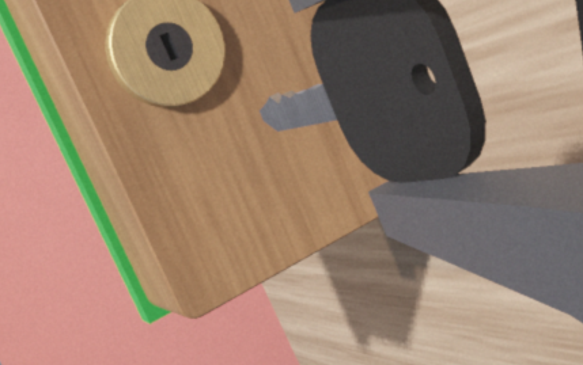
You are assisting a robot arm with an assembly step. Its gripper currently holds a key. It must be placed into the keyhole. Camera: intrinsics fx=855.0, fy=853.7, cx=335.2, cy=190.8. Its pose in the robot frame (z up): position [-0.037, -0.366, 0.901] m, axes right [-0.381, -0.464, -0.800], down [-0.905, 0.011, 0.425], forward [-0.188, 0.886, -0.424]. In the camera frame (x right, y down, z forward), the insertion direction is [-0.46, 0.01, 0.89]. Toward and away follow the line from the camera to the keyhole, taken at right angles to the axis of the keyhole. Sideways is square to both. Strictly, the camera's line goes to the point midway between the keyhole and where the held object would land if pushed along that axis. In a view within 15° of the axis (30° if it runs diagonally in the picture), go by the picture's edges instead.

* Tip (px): (265, 114)
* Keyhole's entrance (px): (169, 46)
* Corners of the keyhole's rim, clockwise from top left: (159, 35), (168, 31), (179, 57), (170, 61)
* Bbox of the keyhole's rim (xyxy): [159, 31, 179, 61]
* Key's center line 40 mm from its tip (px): (422, 77)
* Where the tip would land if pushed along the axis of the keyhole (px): (139, 143)
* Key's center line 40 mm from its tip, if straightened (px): (396, 83)
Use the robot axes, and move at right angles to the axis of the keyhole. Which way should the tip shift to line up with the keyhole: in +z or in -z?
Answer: -z
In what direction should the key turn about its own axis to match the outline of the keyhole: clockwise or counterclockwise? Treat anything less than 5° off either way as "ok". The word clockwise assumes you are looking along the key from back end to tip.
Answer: ok
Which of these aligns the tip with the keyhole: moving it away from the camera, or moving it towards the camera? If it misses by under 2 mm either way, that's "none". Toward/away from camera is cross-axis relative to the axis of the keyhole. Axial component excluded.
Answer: Away
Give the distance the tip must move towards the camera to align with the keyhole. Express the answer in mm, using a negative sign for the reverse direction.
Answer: -16.7
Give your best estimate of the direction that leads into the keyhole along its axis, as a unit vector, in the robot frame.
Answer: [0.00, 1.00, 0.00]
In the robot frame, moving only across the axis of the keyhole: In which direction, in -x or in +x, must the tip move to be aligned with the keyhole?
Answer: +x
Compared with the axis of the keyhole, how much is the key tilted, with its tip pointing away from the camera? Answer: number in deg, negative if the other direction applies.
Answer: -5.5
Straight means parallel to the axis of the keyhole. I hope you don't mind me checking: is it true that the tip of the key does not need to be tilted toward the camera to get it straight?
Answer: Yes
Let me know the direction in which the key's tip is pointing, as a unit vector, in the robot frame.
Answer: [0.02, 1.00, 0.10]
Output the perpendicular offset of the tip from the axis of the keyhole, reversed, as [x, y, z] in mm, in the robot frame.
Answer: [18.6, 0.0, -17.0]
